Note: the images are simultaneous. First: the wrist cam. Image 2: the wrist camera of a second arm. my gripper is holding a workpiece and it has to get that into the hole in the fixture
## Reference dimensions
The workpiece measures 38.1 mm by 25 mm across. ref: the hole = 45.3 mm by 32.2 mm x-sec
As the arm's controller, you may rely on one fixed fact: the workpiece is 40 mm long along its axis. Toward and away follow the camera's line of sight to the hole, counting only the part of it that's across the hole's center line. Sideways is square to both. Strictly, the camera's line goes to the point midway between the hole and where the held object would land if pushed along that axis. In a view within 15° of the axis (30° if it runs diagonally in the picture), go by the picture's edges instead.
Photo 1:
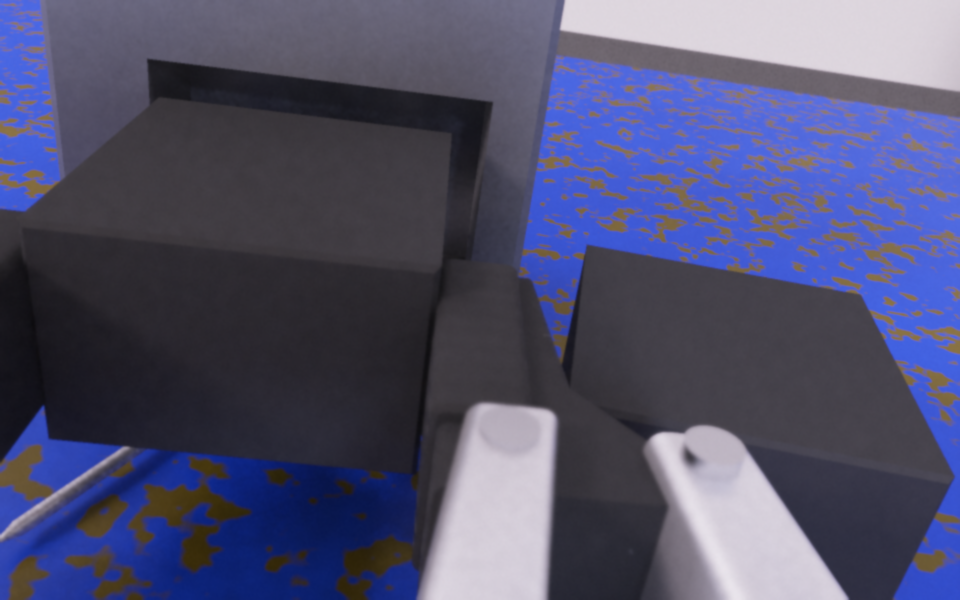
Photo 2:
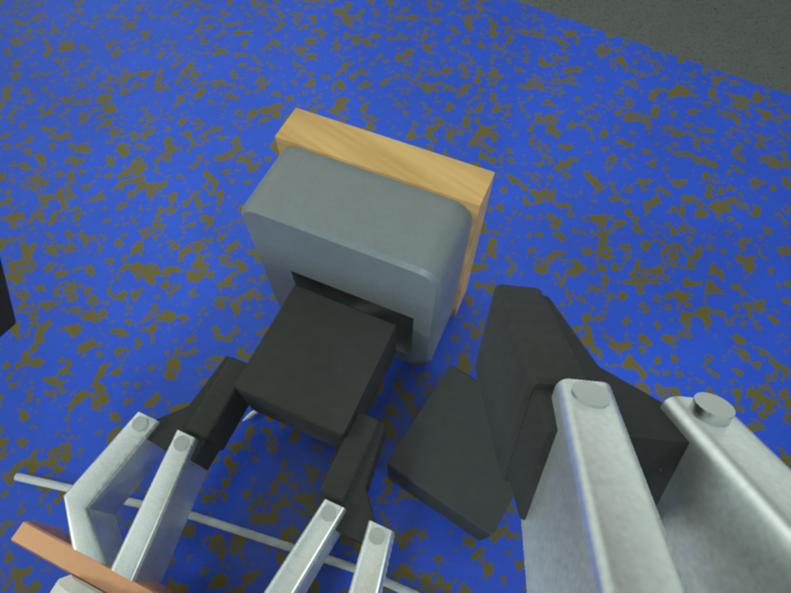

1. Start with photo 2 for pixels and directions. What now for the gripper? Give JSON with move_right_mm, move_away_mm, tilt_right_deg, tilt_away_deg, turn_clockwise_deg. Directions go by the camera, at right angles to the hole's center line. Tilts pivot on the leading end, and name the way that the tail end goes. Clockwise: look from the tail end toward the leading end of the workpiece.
{"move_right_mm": 1.2, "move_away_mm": -0.8, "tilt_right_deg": 0, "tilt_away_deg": 0, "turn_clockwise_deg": 0}
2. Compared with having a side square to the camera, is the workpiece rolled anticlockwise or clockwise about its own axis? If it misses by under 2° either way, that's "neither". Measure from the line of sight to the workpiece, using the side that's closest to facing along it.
anticlockwise
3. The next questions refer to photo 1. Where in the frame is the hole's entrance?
[317, 194]
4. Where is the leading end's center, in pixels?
[304, 202]
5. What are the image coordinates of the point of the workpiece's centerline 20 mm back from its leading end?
[275, 266]
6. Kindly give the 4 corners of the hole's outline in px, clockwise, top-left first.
[146, 58], [493, 101], [464, 310], [159, 277]
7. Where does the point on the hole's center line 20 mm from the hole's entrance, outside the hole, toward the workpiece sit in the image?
[291, 256]
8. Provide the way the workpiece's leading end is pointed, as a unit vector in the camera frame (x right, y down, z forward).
[0.00, -0.48, 0.88]
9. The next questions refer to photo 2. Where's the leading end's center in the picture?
[347, 319]
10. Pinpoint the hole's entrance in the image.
[353, 315]
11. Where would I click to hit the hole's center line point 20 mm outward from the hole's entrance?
[328, 363]
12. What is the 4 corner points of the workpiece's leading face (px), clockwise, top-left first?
[297, 285], [395, 324], [394, 351], [307, 315]
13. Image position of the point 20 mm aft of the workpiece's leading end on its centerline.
[322, 367]
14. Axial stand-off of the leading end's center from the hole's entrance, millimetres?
2.1 mm
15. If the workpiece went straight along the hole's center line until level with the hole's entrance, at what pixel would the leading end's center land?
[350, 314]
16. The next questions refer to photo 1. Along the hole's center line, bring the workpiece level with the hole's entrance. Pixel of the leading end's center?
[307, 196]
